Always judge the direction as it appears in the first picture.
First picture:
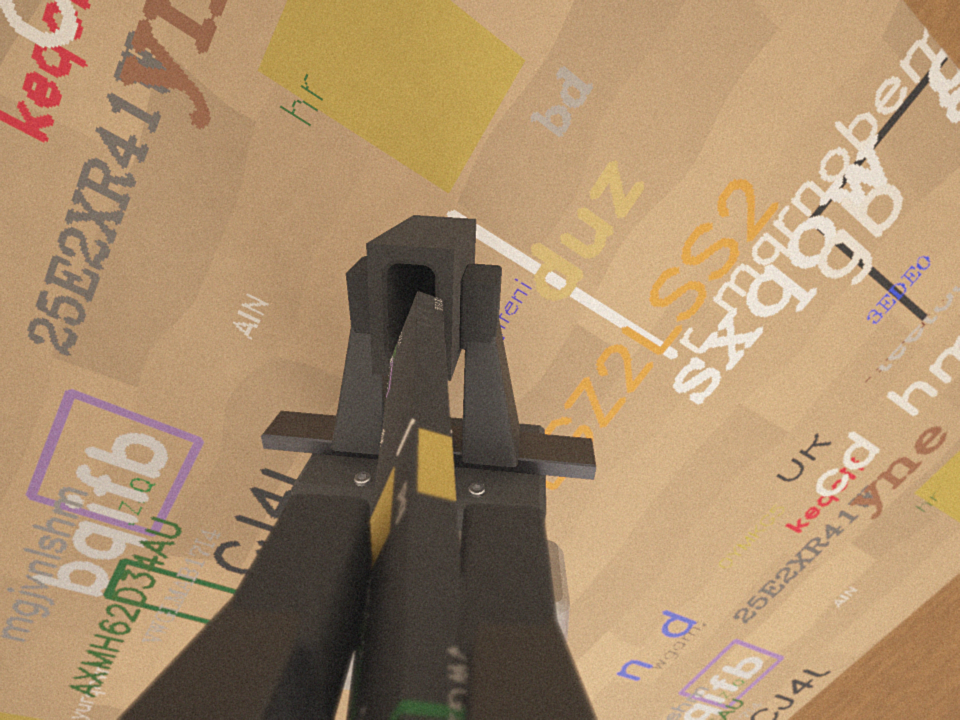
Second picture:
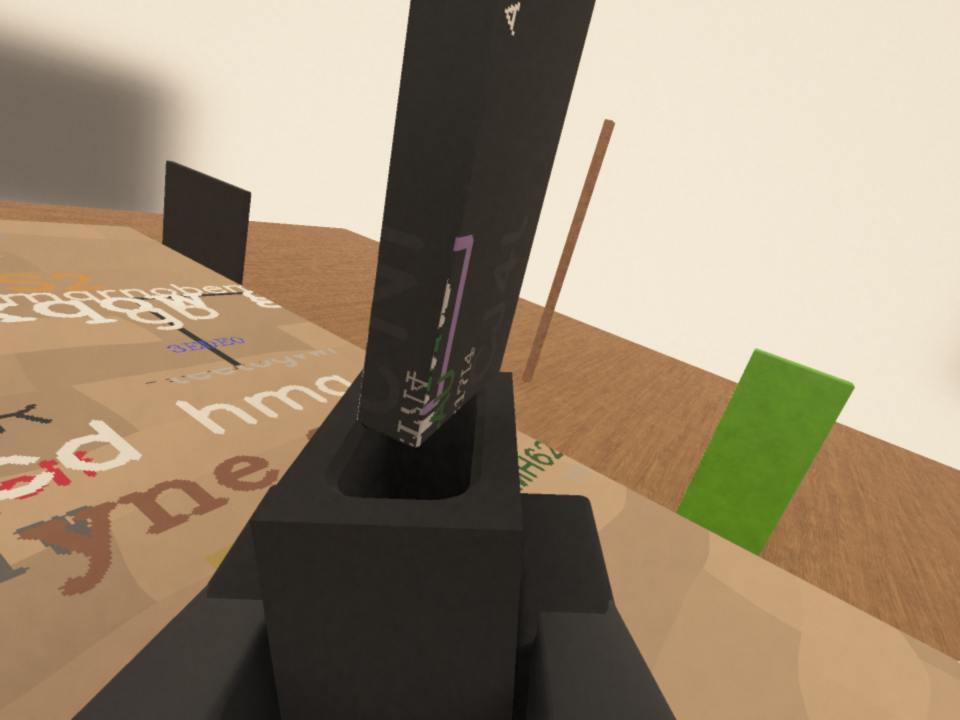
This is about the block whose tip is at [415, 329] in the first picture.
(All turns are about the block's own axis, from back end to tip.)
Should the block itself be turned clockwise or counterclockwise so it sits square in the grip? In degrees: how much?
Counterclockwise, 21 degrees
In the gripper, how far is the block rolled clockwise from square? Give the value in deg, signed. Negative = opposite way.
21
